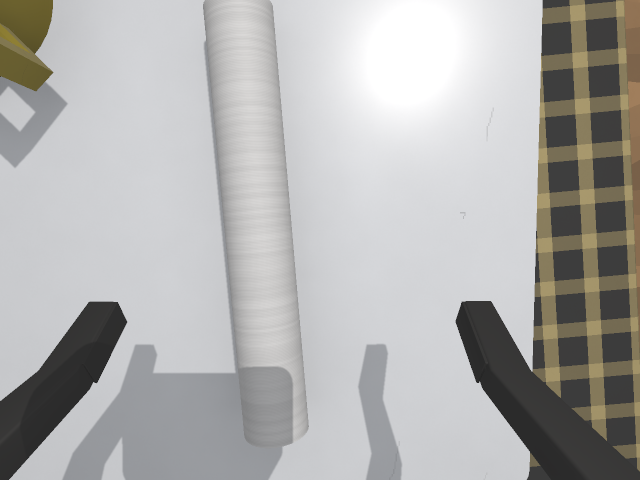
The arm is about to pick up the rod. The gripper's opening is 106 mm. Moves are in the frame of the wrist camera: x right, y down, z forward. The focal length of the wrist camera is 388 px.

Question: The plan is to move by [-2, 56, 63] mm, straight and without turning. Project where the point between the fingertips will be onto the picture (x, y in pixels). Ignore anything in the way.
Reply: [296, 404]

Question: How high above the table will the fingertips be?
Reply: 21 mm

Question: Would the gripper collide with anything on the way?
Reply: No.
